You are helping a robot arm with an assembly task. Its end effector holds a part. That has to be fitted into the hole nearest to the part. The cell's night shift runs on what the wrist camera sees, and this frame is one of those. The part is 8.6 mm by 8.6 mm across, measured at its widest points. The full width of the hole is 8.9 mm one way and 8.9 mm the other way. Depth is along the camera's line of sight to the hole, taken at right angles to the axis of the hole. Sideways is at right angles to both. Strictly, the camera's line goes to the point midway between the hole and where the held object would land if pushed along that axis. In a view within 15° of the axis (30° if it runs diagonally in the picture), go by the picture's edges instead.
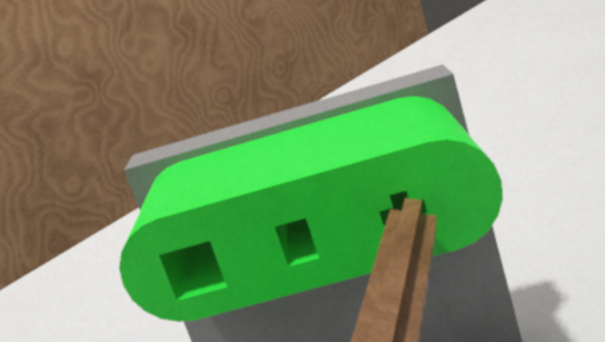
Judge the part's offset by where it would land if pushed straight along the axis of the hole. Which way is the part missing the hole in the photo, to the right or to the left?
It's missing it to the right.

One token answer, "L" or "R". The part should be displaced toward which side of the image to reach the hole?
L

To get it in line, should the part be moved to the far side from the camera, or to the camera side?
To the camera side, 0.9 mm.

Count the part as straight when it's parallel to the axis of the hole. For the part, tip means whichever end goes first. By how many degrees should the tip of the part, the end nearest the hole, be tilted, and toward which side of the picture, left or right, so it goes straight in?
19° to the left

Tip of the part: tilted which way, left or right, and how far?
19° to the right

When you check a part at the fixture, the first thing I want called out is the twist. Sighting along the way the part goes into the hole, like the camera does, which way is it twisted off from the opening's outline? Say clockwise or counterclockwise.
clockwise

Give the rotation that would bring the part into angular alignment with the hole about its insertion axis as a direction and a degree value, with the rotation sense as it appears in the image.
anticlockwise 15 deg

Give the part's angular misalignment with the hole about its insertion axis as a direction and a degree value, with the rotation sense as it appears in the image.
clockwise 15 deg
